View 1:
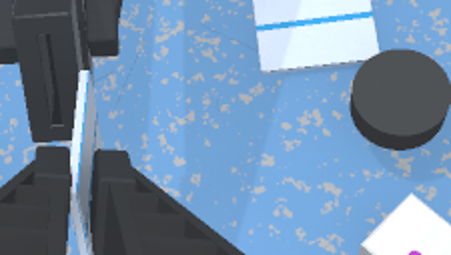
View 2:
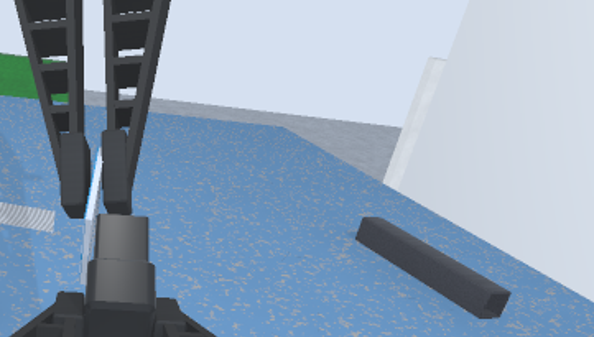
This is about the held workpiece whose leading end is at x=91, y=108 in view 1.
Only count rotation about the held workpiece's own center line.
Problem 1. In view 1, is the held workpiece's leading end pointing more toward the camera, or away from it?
away
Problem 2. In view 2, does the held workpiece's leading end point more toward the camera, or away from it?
toward
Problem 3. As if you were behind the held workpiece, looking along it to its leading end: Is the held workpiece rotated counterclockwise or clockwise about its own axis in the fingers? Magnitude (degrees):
counterclockwise, 11°
